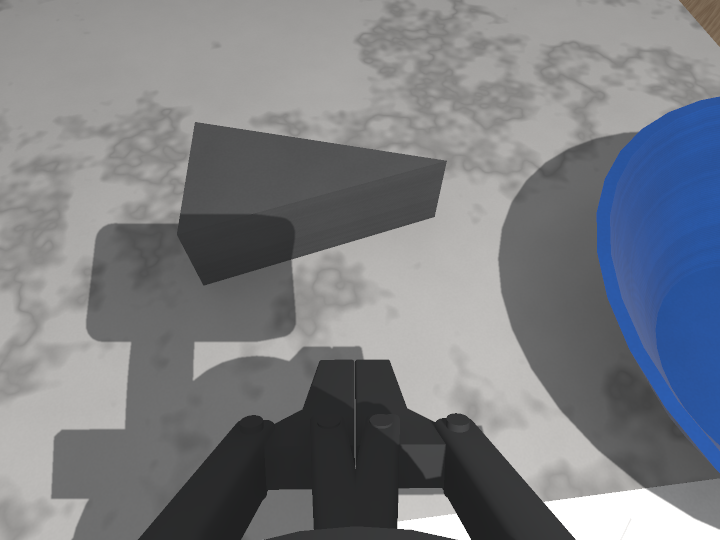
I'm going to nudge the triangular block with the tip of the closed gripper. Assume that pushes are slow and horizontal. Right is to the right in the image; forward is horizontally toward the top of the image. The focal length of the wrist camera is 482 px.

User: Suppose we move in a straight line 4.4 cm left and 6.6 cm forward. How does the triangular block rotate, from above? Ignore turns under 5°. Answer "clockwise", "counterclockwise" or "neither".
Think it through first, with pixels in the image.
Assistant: The push goes from (354, 375) to (227, 192).
In the image, it goes mostly up.
The center of mass is at (280, 199). Projected to the push's height, it's at (276, 179).
The push's line passes left of the center of mass.
Pushing up, left of the center of mass, turns it clockwise.
Answer: clockwise
